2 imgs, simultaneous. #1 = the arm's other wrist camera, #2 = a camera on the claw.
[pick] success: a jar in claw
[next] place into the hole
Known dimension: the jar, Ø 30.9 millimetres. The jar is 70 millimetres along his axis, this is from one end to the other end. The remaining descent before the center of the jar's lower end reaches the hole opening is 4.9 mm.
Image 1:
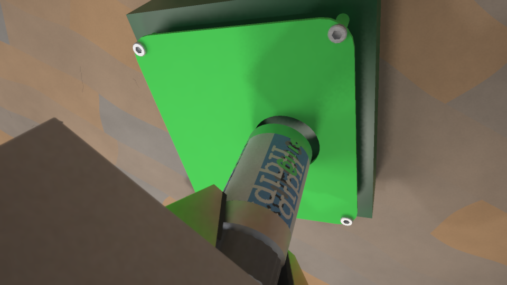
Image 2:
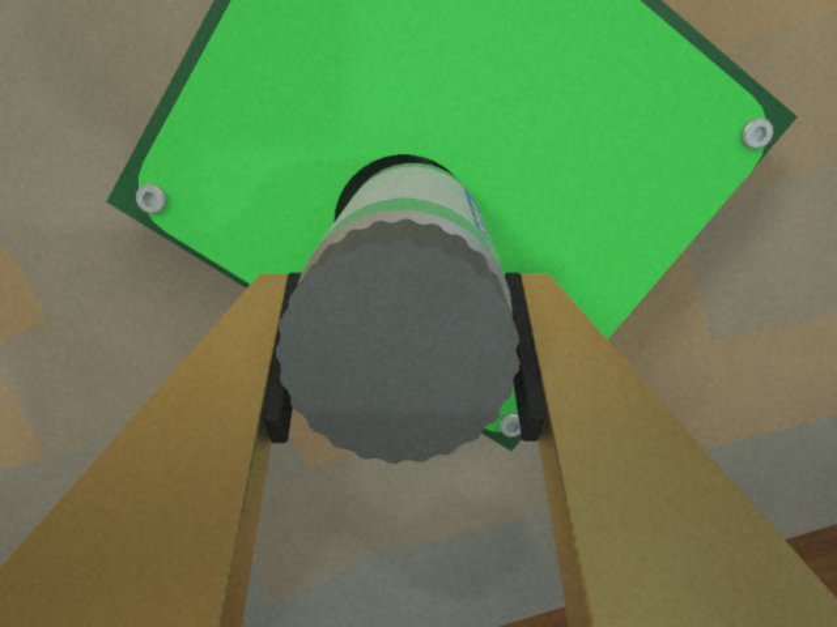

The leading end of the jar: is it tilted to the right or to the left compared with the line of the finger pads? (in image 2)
Right
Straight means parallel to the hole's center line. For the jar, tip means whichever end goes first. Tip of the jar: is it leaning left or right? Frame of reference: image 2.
Right.
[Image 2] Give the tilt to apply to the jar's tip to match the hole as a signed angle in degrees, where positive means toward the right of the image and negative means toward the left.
-2.5°
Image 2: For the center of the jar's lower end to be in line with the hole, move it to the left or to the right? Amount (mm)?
Left, 2.2 mm
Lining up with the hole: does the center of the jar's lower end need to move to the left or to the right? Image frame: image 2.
Left
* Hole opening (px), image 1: (285, 143)
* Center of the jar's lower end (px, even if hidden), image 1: (280, 147)
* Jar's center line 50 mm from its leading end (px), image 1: (248, 235)
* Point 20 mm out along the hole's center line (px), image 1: (274, 171)
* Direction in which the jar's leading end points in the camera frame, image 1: [0.30, -0.65, 0.69]
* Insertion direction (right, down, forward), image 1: [0.34, -0.63, 0.70]
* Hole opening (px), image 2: (404, 226)
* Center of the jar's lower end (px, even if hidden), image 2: (413, 231)
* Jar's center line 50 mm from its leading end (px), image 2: (404, 304)
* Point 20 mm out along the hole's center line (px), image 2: (404, 246)
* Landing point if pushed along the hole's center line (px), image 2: (413, 226)
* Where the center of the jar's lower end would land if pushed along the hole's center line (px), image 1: (283, 140)
